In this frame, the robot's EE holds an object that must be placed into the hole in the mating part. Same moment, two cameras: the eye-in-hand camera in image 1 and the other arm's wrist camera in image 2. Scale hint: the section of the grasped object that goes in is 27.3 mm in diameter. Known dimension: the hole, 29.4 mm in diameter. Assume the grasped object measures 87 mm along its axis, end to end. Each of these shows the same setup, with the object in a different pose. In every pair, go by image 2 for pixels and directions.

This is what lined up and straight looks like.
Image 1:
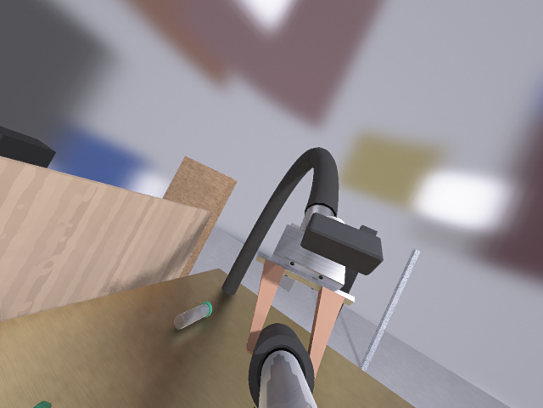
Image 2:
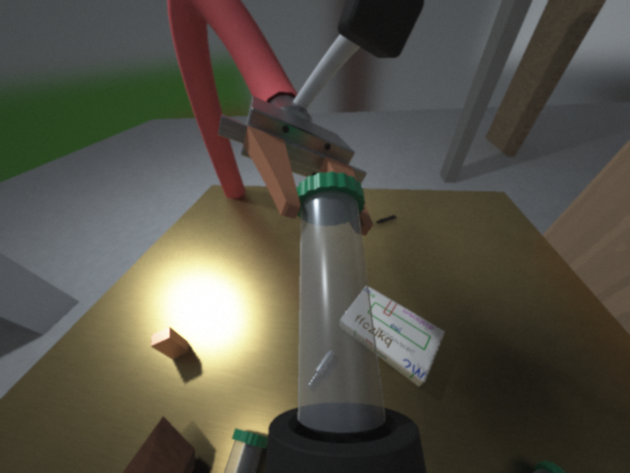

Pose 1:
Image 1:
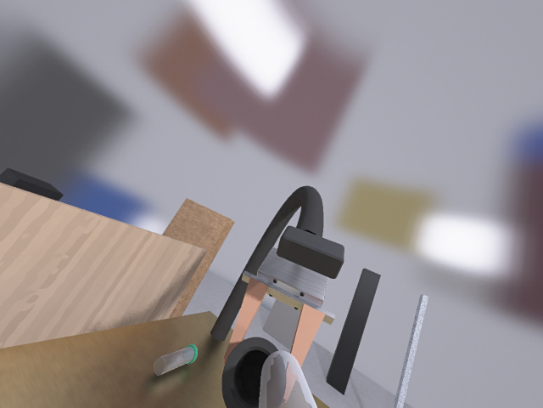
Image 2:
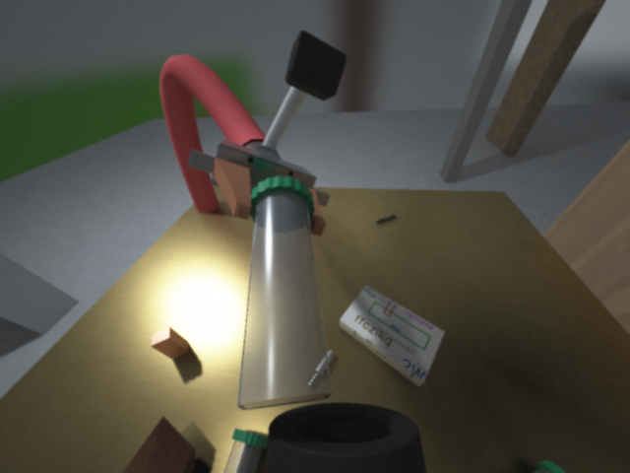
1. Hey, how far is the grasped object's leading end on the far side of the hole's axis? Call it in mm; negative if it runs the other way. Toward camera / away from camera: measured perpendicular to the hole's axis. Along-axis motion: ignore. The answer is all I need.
-9
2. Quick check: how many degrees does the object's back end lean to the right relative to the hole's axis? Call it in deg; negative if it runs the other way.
-5
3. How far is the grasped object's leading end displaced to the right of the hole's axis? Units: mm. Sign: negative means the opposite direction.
-17
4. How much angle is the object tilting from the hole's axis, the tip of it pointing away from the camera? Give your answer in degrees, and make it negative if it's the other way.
-12
